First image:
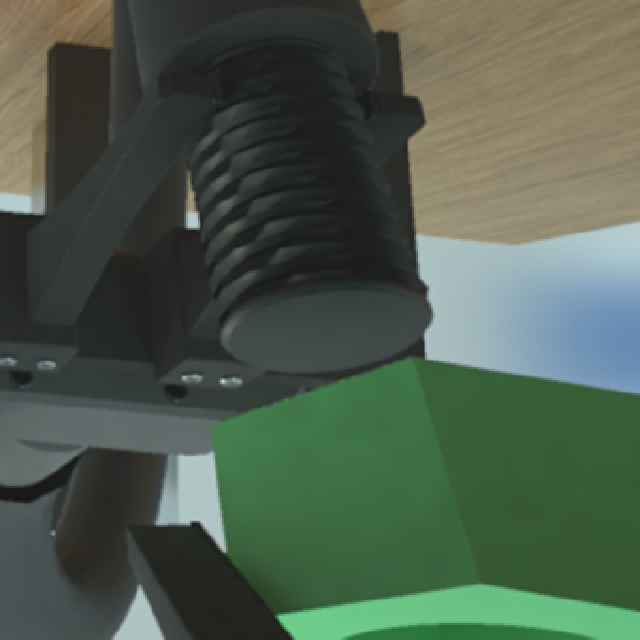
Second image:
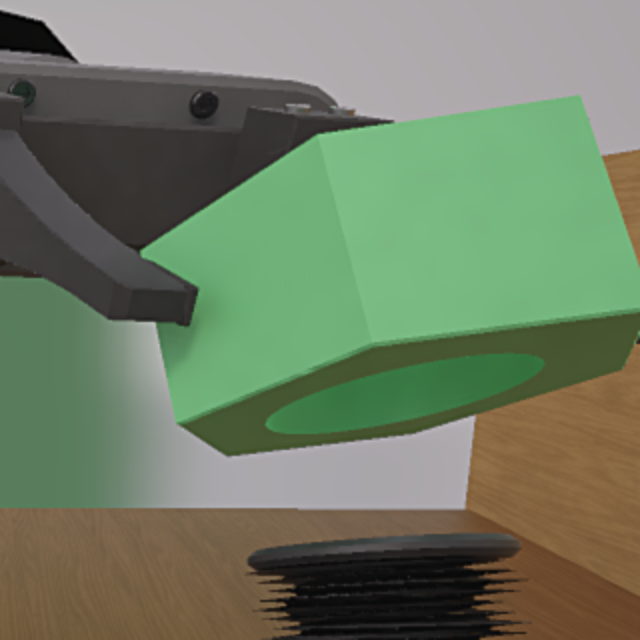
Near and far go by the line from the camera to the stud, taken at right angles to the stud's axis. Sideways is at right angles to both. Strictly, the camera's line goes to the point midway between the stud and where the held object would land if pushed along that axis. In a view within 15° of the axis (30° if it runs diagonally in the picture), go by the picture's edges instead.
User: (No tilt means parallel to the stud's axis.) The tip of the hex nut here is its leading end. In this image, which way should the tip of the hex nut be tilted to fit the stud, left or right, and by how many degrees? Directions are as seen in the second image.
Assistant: Left, 6 degrees
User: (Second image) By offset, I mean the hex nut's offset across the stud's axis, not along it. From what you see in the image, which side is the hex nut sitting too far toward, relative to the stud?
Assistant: The right
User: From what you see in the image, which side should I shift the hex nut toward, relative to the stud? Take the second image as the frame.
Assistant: The left
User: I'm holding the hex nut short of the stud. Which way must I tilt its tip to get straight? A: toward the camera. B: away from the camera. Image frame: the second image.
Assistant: B
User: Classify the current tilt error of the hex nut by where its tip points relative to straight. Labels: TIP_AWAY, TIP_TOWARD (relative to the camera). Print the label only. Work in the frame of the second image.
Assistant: TIP_TOWARD
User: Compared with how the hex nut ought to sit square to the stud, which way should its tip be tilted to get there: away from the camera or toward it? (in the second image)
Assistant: Away from the camera
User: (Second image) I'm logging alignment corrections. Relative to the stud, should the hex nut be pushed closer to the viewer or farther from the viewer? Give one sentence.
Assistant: It should be pushed closer to the viewer.
